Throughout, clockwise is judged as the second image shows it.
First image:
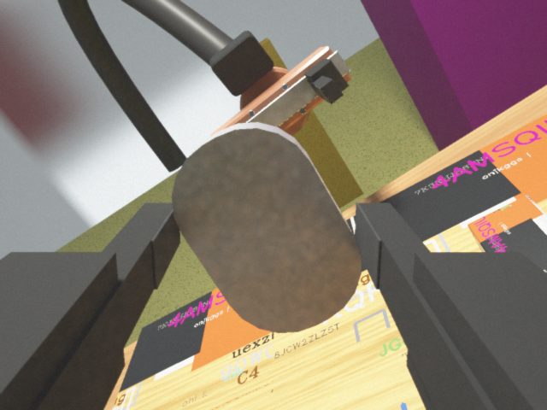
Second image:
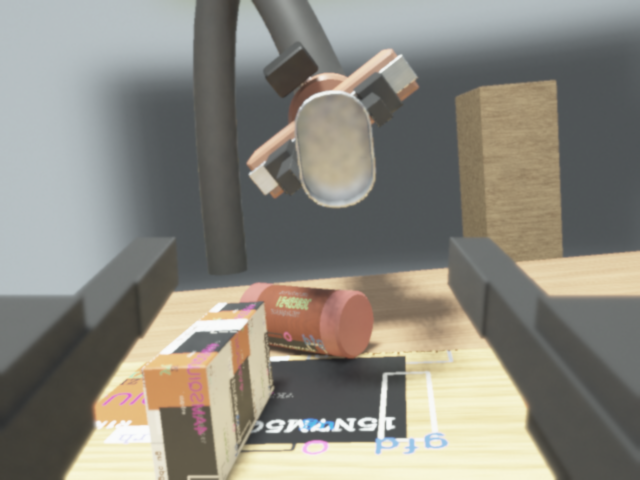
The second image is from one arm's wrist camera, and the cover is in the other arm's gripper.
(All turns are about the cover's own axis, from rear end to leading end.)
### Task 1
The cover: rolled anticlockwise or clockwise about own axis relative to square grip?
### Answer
Clockwise
